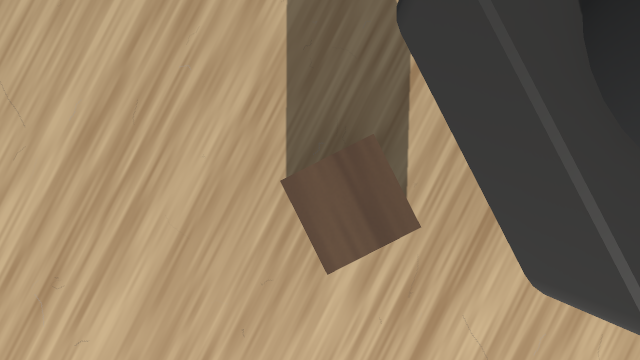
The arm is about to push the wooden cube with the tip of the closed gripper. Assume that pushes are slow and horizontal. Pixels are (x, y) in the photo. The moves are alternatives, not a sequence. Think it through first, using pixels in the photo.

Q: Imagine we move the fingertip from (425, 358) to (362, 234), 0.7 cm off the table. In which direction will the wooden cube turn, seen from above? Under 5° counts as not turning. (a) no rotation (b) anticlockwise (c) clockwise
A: Center of mass: (348, 203)
The line of the push goes through the center of mass.
That leaves almost no lever to turn it.
Answer: a

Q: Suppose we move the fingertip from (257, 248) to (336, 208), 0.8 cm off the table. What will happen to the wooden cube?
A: Center of mass: (348, 203)
The line of the push goes through the center of mass.
That leaves almost no lever to turn it.
Answer: It slides along with almost no turn.

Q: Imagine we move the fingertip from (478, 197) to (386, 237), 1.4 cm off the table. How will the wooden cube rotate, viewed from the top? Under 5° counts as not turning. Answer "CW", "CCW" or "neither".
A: Center of mass: (348, 203)
Looking along the push, its line passes 1.3 cm left of the center of mass.
Pushing on the left turns it clockwise.
Answer: CW

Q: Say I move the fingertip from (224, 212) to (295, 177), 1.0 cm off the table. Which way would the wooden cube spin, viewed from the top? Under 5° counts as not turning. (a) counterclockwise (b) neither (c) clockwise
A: Center of mass: (348, 203)
Looking along the push, its line passes 1.4 cm left of the center of mass.
Pushing on the left turns it clockwise.
Answer: c
